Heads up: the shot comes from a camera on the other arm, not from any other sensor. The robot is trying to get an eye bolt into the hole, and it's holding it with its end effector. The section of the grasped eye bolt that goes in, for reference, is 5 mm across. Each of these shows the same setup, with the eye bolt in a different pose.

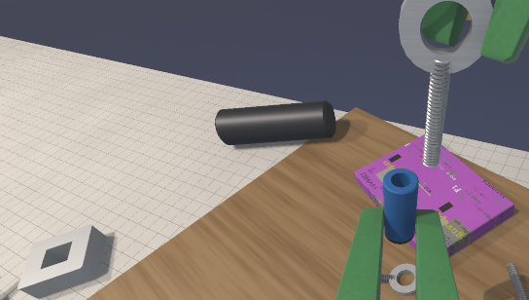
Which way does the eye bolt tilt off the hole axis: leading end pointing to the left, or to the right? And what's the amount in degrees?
0°
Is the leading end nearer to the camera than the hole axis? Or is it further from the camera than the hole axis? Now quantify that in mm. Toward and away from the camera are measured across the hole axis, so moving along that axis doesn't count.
7.8 mm further
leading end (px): x=430, y=162
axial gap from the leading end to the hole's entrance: 0.1 mm

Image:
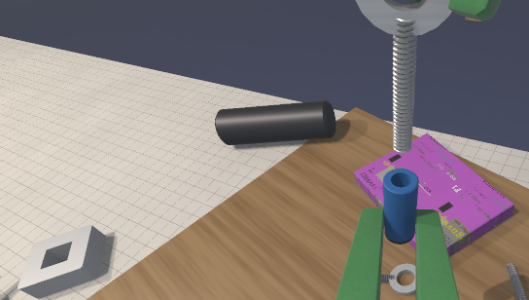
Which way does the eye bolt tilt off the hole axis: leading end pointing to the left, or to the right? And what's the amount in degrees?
0°
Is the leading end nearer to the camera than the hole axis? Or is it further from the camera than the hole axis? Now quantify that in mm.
0.2 mm further
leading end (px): x=402, y=147
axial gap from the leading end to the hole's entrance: 11.6 mm

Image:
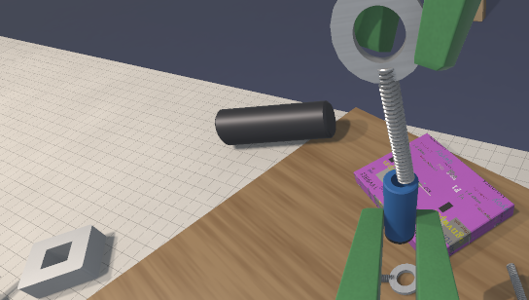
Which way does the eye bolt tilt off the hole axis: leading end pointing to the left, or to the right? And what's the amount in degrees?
10° right
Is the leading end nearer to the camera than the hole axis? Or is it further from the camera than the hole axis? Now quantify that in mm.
0.2 mm nearer
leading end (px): x=406, y=179
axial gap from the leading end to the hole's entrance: 0.6 mm

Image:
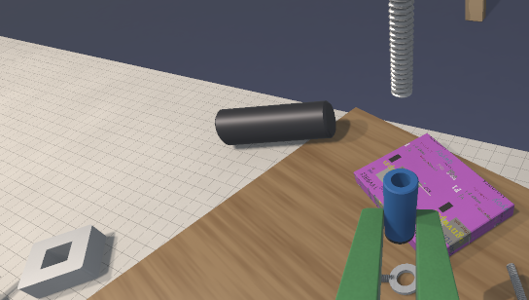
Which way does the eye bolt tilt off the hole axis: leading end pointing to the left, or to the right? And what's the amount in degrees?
1° right
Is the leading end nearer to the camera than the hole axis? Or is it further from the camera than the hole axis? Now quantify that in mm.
1.4 mm further
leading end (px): x=401, y=92
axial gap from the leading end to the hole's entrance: 26.4 mm

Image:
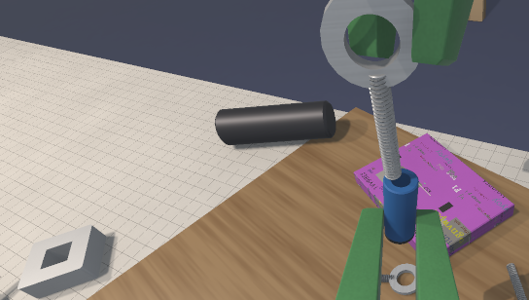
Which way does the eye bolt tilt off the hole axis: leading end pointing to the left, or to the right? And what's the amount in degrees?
6° right
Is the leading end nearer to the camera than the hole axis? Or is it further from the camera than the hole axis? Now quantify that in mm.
1.1 mm further
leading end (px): x=393, y=173
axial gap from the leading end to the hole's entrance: 1.1 mm

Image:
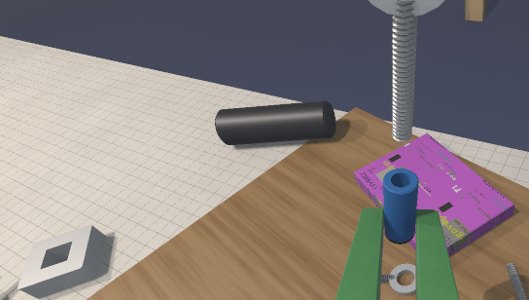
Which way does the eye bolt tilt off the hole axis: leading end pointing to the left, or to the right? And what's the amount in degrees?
0°
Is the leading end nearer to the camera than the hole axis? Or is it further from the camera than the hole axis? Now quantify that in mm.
0.0 mm
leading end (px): x=402, y=136
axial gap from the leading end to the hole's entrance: 15.2 mm

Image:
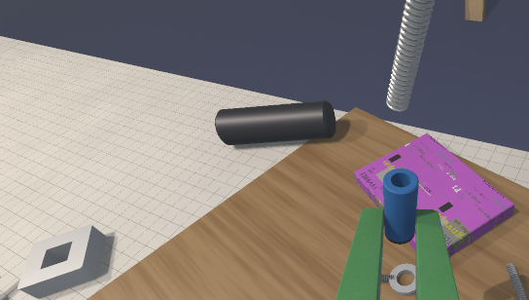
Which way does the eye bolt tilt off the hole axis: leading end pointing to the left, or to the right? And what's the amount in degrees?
10° left
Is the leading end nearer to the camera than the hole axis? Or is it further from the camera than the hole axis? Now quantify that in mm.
4.0 mm nearer
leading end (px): x=397, y=104
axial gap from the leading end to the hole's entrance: 26.9 mm

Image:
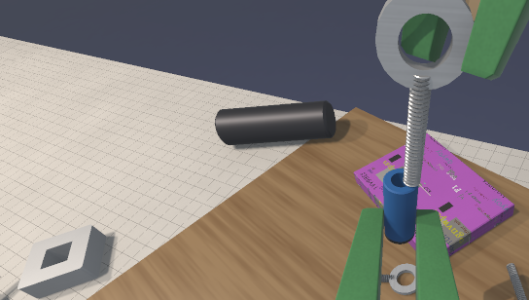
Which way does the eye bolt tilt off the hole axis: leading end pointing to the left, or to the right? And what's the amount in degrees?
2° left
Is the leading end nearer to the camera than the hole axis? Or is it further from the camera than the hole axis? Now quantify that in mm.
0.8 mm nearer
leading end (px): x=411, y=181
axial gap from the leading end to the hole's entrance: 0.3 mm
